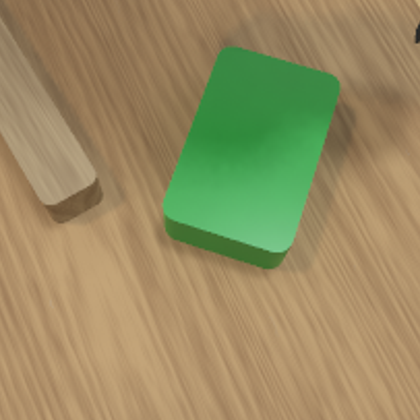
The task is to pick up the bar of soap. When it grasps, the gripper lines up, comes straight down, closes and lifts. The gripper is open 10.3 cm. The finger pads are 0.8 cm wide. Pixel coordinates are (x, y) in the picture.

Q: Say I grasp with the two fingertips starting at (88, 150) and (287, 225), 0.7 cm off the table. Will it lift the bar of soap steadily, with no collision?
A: No
